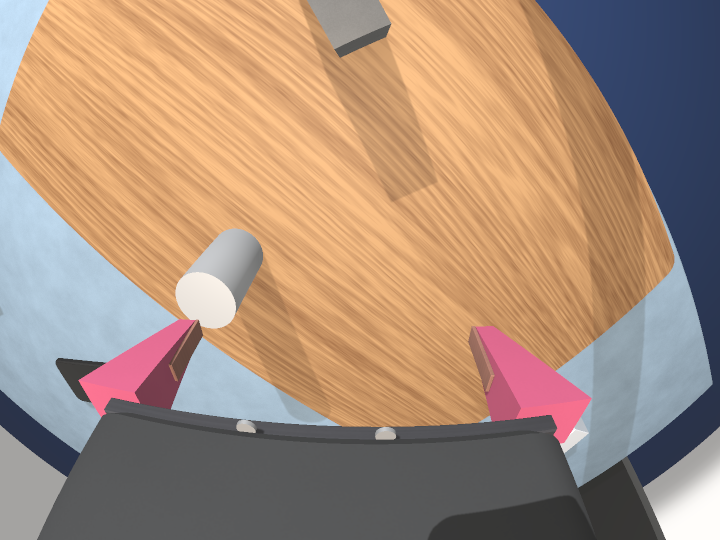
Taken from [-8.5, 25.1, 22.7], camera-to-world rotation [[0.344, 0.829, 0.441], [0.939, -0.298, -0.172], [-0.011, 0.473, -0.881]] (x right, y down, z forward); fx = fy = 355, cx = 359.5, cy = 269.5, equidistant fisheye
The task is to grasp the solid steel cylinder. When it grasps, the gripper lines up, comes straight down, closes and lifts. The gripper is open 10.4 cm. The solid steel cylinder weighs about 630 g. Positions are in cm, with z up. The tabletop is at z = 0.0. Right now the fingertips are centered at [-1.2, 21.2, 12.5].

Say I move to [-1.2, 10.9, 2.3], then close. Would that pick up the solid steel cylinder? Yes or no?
Yes
